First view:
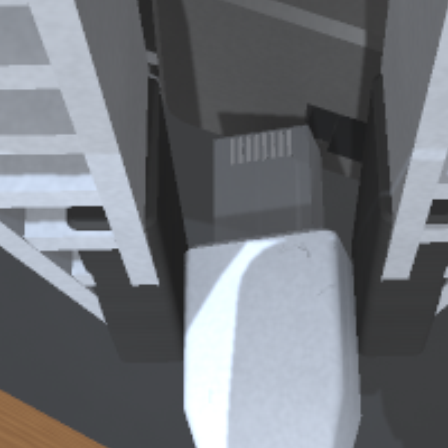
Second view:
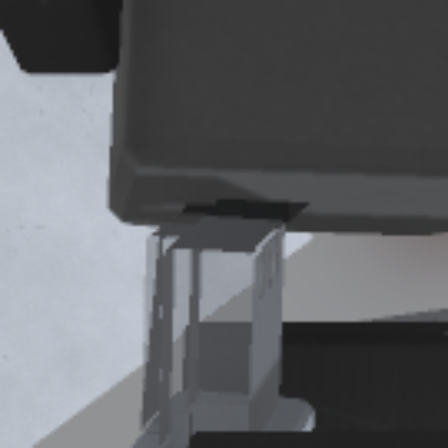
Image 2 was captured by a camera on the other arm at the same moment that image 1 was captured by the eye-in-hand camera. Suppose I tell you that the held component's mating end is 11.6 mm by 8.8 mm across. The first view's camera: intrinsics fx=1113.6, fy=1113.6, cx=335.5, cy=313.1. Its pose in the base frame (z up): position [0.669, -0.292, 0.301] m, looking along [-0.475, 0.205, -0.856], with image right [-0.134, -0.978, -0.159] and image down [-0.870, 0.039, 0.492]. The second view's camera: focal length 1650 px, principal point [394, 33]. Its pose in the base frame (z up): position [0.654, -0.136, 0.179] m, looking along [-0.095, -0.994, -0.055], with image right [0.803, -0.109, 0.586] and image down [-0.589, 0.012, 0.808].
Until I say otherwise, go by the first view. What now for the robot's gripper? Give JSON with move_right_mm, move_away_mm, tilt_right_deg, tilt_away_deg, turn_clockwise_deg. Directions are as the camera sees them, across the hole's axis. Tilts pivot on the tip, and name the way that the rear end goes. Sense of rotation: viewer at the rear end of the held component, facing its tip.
{"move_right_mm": 9.2, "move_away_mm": -4.2, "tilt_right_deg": -20, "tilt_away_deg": 4, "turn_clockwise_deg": 18}
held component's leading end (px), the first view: [267, 144]
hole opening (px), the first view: [353, 135]
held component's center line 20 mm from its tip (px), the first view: [271, 295]
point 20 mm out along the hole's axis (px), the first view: [301, 281]
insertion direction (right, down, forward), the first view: [0.30, -0.88, 0.36]
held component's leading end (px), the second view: [226, 233]
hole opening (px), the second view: [255, 211]
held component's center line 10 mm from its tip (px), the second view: [223, 363]
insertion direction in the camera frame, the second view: [0.01, -0.97, 0.24]
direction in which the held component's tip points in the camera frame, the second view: [0.04, -0.99, -0.10]
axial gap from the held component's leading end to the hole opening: 3 mm
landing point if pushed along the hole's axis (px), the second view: [228, 192]
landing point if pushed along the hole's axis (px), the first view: [276, 123]
